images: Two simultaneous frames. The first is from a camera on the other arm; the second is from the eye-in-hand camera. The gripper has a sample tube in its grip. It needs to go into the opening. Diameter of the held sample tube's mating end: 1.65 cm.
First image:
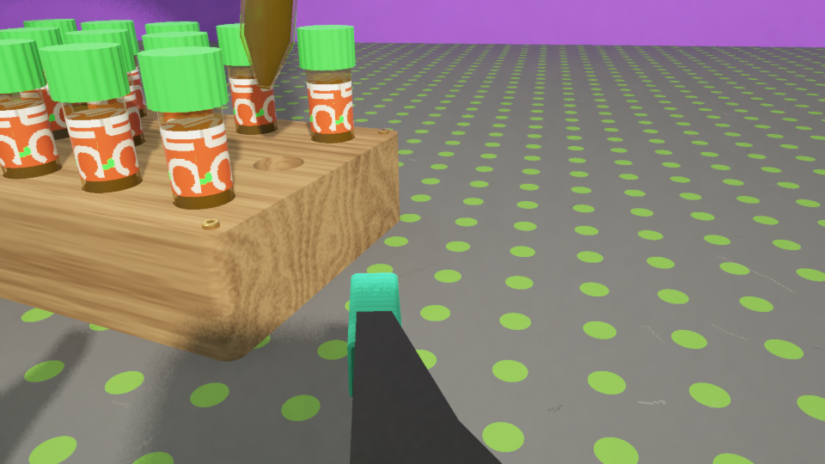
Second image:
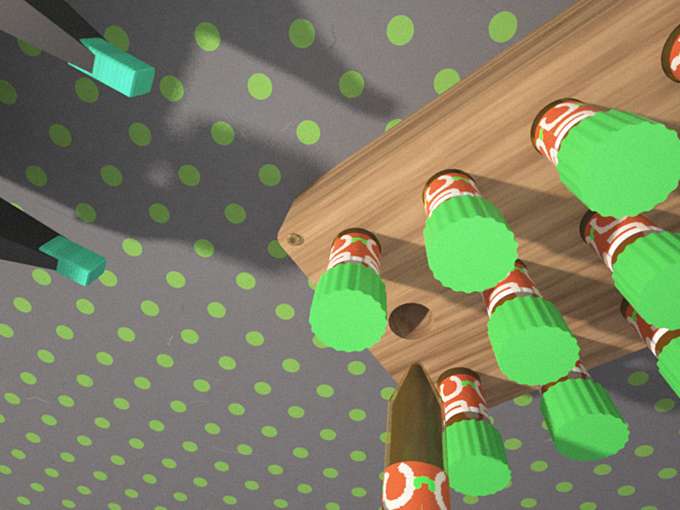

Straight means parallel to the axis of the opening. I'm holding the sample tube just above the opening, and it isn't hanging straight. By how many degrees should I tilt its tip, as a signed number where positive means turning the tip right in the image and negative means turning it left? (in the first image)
9.5°
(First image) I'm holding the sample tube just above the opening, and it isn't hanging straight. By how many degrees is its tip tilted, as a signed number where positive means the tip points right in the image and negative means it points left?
-9.5°
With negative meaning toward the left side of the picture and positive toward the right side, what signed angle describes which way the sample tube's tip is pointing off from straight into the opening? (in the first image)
-9.5°
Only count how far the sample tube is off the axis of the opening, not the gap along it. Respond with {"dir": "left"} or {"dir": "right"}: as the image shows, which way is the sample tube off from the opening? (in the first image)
{"dir": "left"}
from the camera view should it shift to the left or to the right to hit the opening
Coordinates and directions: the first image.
to the right
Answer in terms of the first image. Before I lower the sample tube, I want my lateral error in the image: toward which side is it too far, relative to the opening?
The left.
